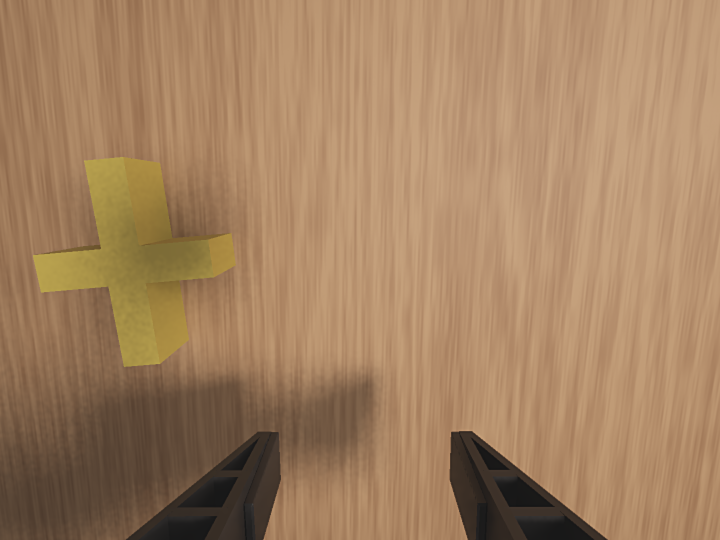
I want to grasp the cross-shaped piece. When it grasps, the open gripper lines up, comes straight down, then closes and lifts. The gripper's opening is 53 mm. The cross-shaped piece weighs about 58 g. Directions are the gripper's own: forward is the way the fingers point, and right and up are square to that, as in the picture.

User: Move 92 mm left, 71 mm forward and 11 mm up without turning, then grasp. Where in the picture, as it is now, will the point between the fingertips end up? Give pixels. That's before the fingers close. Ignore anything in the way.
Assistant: [169, 345]

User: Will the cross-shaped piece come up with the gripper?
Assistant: Yes.
